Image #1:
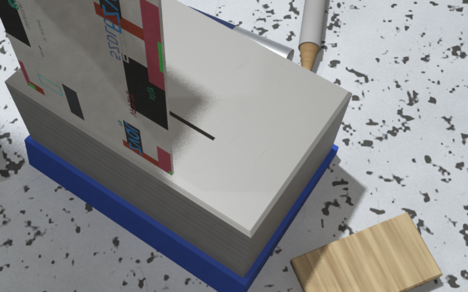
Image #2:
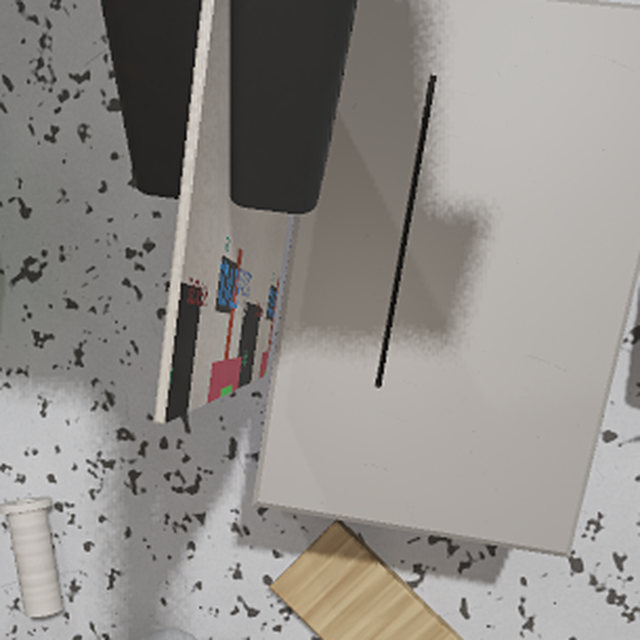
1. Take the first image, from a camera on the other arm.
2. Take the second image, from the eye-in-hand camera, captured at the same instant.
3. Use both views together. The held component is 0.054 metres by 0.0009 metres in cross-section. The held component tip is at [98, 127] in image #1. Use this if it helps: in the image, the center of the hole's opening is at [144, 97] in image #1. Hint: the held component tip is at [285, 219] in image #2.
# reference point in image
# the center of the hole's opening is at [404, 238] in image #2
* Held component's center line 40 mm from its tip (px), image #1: [72, 32]
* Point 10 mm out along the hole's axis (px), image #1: [141, 78]
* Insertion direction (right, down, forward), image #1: [-0.04, 0.52, 0.85]
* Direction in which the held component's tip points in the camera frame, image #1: [-0.05, 0.52, 0.85]
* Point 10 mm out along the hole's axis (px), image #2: [407, 231]
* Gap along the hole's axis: 9 mm
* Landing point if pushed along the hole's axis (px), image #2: [289, 226]
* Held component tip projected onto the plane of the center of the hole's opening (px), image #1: [102, 144]
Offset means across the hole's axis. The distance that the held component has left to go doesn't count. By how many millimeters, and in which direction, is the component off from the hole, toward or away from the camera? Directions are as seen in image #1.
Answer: 14 mm toward the camera
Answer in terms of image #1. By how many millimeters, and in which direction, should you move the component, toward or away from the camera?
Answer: 14 mm away from the camera
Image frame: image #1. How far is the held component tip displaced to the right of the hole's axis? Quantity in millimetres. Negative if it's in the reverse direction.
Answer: -15
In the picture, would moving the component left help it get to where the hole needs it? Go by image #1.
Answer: No
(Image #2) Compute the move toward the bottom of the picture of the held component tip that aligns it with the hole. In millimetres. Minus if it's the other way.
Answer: 2
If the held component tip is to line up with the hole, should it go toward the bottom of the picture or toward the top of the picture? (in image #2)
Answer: Down
